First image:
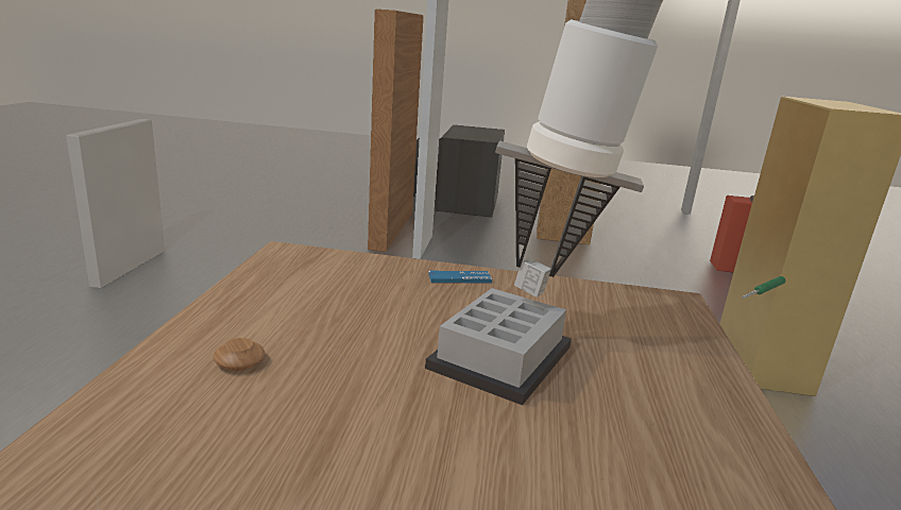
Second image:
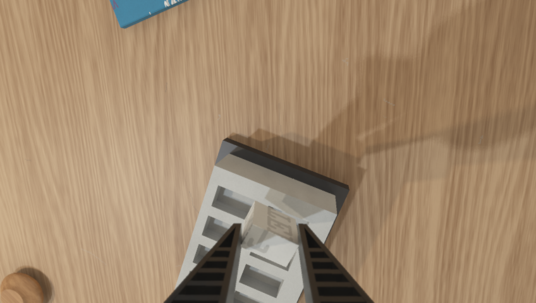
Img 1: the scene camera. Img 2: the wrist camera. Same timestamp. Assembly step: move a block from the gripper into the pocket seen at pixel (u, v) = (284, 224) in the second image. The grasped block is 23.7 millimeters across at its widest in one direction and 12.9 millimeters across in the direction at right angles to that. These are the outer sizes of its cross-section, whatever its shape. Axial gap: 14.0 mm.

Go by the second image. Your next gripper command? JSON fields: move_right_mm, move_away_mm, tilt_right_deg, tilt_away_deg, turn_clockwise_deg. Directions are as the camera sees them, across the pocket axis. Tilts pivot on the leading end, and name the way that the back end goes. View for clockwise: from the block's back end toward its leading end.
{"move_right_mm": 8.5, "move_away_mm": 7.0, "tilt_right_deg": -9, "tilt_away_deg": 0, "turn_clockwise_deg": -7}

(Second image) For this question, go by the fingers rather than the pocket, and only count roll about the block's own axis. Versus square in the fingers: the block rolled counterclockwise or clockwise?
clockwise

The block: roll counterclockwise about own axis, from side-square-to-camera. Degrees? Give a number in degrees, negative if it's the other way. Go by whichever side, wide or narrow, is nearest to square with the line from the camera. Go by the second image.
-26

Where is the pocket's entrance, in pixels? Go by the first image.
(533, 308)

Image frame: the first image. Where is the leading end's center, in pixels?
(528, 289)

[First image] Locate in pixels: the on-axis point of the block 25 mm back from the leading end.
(536, 264)

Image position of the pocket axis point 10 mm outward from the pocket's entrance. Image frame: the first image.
(534, 298)

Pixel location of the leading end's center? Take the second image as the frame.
(269, 219)

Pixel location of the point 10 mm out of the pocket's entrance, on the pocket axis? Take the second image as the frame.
(282, 232)

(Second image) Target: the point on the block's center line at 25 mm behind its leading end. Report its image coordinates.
(269, 246)

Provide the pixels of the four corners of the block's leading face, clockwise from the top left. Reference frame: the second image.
(254, 200), (295, 218), (284, 238), (244, 220)

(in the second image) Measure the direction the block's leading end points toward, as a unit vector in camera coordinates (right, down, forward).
[0.01, -0.27, 0.96]

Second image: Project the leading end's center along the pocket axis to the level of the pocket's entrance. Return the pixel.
(273, 208)

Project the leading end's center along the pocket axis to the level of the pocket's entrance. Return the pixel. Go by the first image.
(526, 303)
